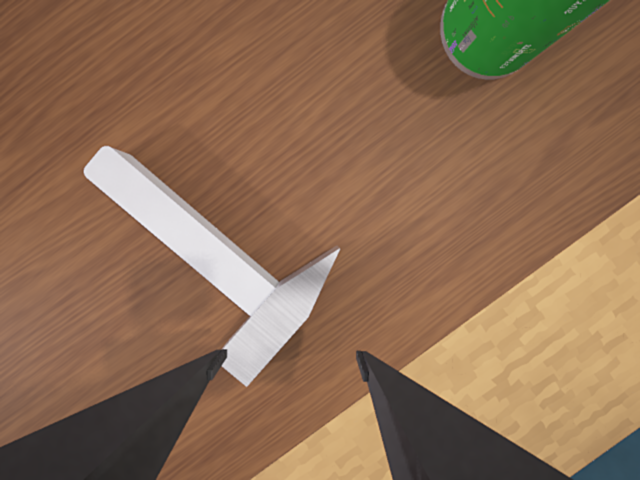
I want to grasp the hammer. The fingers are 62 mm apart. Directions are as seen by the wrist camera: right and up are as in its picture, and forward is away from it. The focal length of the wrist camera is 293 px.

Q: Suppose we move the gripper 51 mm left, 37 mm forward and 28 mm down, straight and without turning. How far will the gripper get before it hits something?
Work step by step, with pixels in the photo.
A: Path of the gripper's tip: (292, 353) to (214, 375)
Height above the table: 81 mm to 45 mm
Nothing is in the way.
Answer: All the way

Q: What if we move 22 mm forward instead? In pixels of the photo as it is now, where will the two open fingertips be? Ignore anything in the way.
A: (240, 337) and (351, 338)

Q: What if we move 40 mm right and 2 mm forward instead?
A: (309, 351) and (435, 352)

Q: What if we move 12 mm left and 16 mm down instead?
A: (203, 385) and (331, 386)

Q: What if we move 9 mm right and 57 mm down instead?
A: (246, 471) and (374, 471)

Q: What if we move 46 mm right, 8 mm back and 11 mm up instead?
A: (324, 336) and (459, 338)

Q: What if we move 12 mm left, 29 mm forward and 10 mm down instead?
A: (223, 351) and (330, 352)

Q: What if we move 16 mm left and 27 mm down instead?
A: (194, 409) and (323, 410)

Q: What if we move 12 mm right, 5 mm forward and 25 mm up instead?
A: (254, 298) and (378, 300)
